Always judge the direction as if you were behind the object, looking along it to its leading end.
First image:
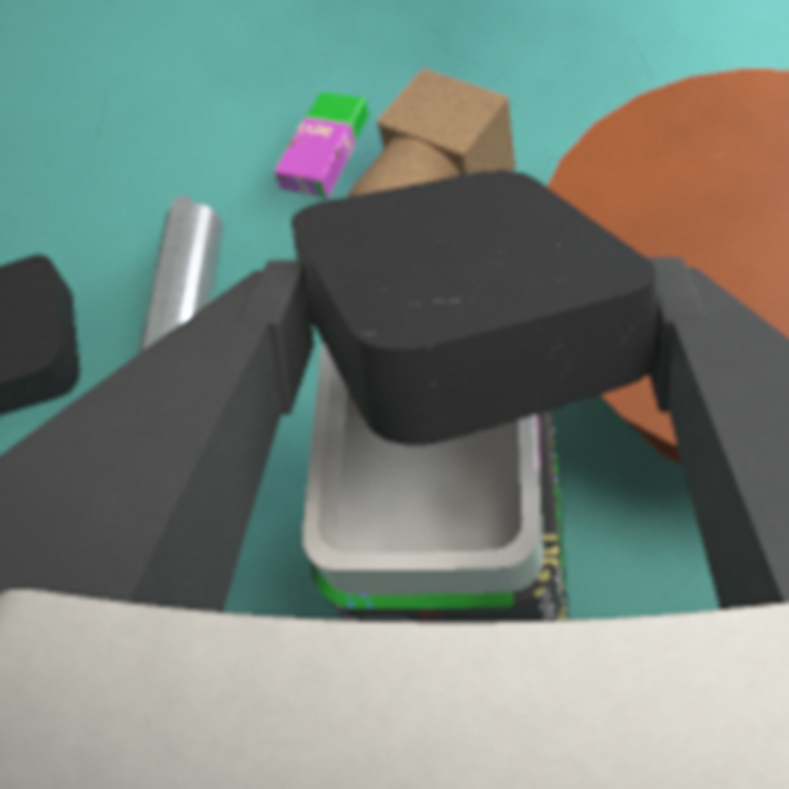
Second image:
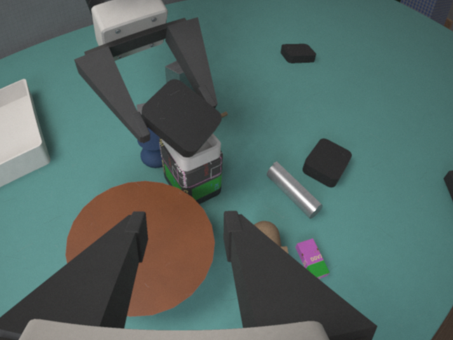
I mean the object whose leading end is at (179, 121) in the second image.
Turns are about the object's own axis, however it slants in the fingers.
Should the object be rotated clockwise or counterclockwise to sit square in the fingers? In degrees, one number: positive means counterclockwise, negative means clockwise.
-23

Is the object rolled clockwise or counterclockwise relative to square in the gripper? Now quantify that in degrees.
Counterclockwise, 23 deg

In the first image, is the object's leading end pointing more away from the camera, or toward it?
Away
